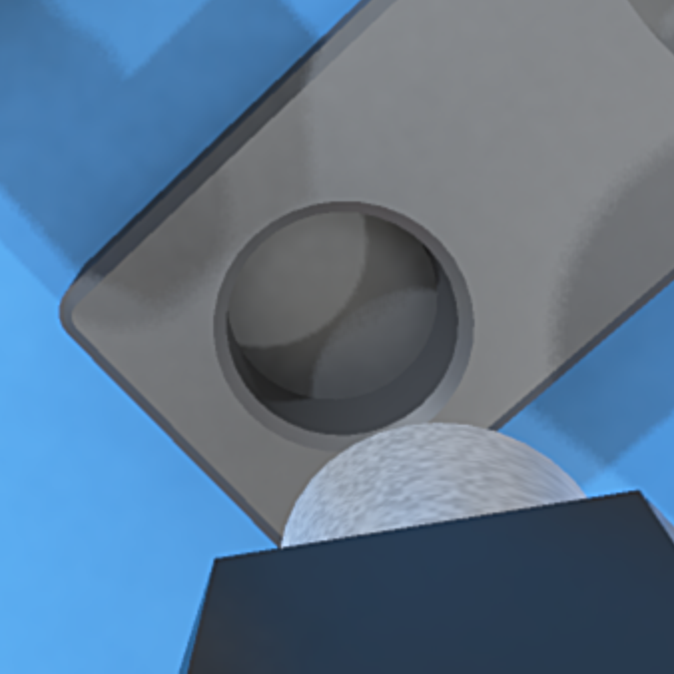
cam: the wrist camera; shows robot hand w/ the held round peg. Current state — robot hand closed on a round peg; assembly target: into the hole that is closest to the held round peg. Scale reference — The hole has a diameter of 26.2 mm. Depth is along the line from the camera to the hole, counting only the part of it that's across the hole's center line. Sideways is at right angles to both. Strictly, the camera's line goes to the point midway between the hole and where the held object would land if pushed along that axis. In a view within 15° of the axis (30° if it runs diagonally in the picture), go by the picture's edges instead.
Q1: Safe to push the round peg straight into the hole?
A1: Not yet. Tilt the round peg's back end 5° right, pivoting on its tip. Move the round peg 9.9 mm towards the camera. Then push it straight in.
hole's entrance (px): (342, 328)
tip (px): (443, 580)
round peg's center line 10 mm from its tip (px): (457, 651)
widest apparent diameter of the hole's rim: 235 px
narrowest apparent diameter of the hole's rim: 224 px
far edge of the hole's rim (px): (383, 433)
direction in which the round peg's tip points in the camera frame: [0.17, -0.14, 0.98]
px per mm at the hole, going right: 9.0
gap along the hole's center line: 40.2 mm
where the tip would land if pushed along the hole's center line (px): (375, 407)
